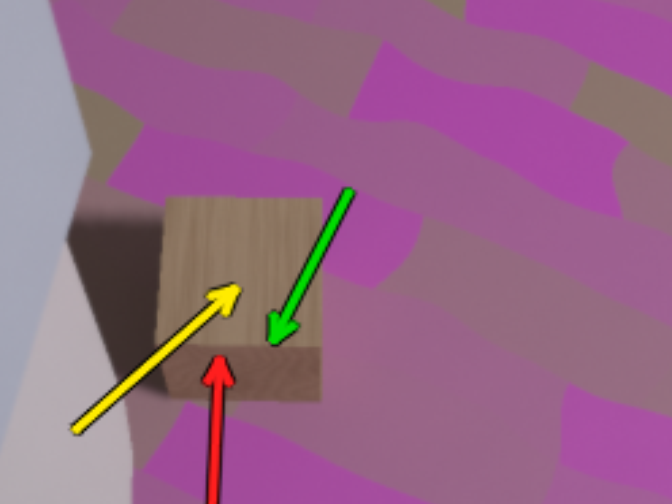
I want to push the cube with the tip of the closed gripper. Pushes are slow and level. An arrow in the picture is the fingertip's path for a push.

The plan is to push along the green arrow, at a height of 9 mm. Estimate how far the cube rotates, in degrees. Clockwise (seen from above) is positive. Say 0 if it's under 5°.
40
